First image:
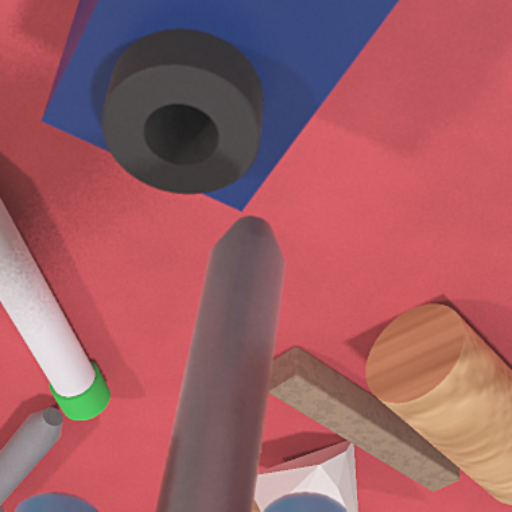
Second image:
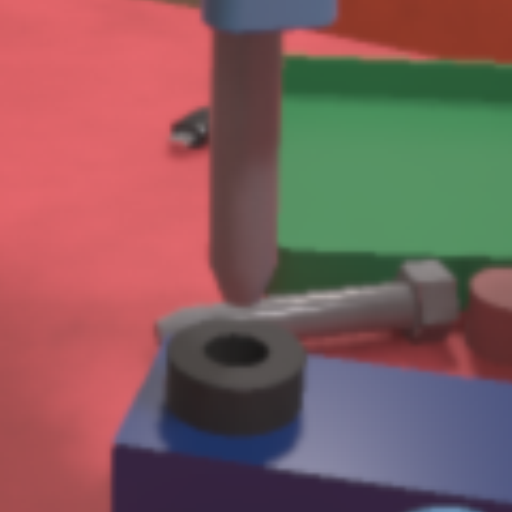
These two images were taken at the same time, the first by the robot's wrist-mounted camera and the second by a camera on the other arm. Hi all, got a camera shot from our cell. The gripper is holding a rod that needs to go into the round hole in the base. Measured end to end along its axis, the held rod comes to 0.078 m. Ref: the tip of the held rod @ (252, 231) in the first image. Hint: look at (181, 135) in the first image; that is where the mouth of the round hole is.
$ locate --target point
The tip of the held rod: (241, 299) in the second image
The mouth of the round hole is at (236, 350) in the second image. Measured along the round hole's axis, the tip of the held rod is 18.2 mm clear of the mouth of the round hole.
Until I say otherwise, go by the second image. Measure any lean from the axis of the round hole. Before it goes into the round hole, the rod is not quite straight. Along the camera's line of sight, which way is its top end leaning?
Away from the camera
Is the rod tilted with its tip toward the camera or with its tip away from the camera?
It's tilted 4° with its tip toward the camera.
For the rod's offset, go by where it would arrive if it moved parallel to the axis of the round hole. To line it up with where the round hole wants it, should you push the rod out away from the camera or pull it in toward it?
Push out
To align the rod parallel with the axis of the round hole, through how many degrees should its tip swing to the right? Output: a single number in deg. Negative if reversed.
-1
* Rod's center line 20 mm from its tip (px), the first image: (236, 325)
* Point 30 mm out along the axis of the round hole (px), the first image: (161, 262)
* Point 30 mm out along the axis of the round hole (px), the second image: (243, 205)
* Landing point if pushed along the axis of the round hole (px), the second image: (236, 388)
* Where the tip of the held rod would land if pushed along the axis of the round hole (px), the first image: (258, 157)
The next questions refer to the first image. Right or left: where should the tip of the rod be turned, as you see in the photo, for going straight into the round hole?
left
